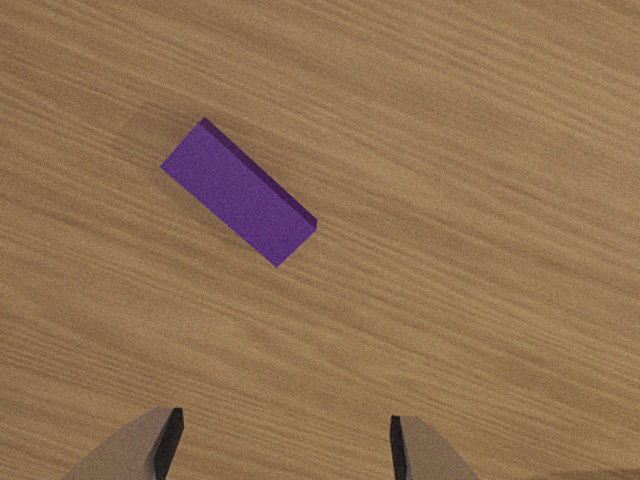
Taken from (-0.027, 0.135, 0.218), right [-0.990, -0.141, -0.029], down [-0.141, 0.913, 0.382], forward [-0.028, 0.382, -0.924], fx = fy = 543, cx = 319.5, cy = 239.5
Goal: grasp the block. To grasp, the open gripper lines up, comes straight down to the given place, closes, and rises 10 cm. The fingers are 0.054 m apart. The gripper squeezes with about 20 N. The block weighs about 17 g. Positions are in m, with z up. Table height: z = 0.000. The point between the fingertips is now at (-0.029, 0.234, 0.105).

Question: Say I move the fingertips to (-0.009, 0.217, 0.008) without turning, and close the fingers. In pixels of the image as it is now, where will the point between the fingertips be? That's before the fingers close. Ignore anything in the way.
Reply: (265, 220)

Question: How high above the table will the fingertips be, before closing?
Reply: 0.008 m

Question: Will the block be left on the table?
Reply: No
